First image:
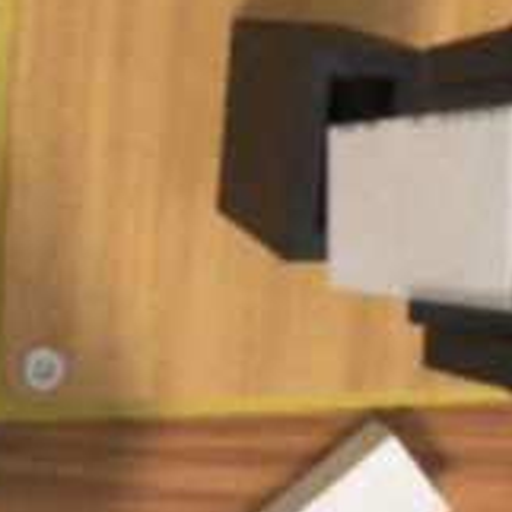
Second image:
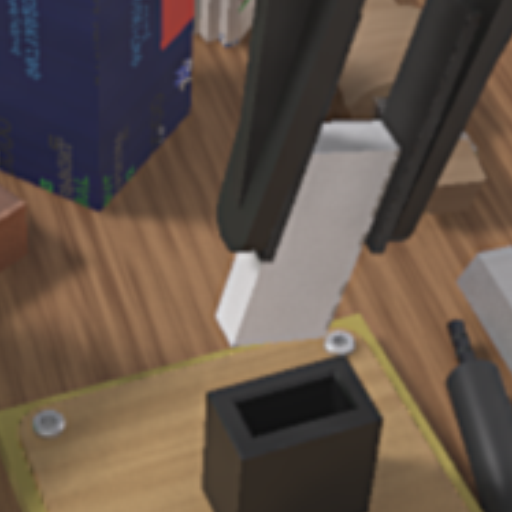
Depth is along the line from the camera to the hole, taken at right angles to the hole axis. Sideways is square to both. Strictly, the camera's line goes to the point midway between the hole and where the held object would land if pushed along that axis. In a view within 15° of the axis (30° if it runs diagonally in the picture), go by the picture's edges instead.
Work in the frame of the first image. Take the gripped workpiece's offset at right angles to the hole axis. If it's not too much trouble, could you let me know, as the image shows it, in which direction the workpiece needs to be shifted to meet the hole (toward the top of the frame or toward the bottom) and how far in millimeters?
Toward the top of the frame, 5 mm
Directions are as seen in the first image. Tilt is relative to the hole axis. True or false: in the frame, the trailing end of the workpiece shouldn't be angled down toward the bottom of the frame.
False
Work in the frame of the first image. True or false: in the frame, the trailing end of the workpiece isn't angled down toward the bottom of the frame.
True
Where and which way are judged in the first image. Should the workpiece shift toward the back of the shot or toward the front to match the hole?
Toward the back
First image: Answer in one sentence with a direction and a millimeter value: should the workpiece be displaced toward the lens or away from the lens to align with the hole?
It should be displaced 4 mm away from the lens.
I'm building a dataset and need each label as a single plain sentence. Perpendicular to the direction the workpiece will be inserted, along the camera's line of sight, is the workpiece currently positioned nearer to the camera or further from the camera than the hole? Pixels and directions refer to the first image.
It is positioned nearer to the camera.
